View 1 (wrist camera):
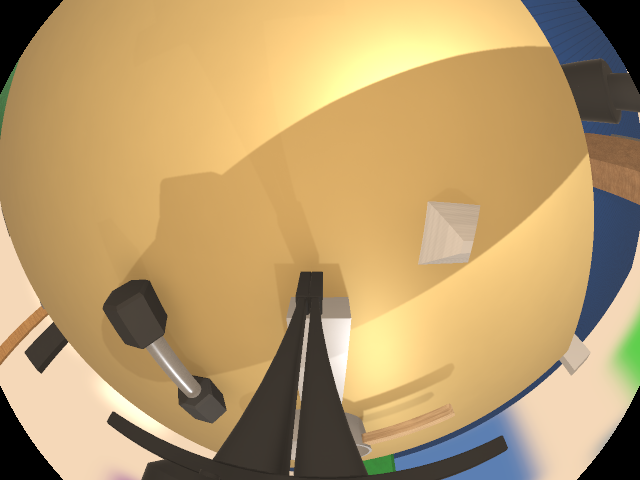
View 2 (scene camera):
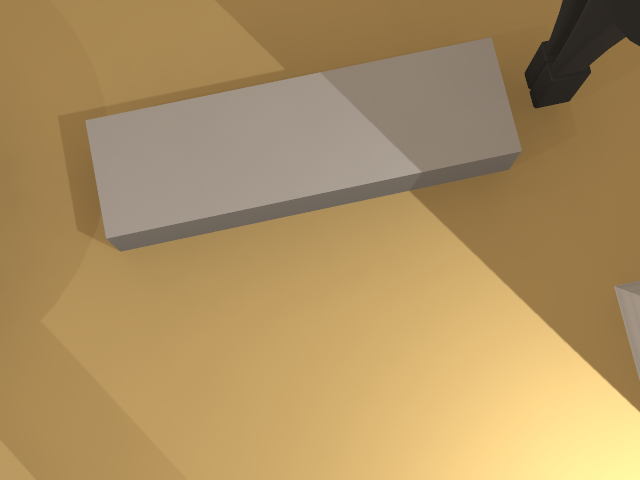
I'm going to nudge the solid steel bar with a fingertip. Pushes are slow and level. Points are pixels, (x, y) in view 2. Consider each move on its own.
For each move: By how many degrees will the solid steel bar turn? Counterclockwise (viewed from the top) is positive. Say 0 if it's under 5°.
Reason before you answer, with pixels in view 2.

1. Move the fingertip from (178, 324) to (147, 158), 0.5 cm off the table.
Center of mass: (303, 145)
Looking along the push, its line passes 5.4 cm left of the center of mass.
Pushing on the left turns it clockwise.
Answer: -24

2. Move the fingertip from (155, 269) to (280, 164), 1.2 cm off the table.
Center of mass: (303, 145)
The line of the push goes through the center of mass.
The fingertip meets that side 61° from head-on, so it slides along it, and the force ends up left of the center of mass.
That turns it clockwise.
Answer: -14

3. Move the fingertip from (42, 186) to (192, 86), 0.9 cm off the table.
Center of mass: (303, 145)
Looking along the push, its line passes 4.2 cm left of the center of mass.
Pushing on the left turns it clockwise.
Answer: -17
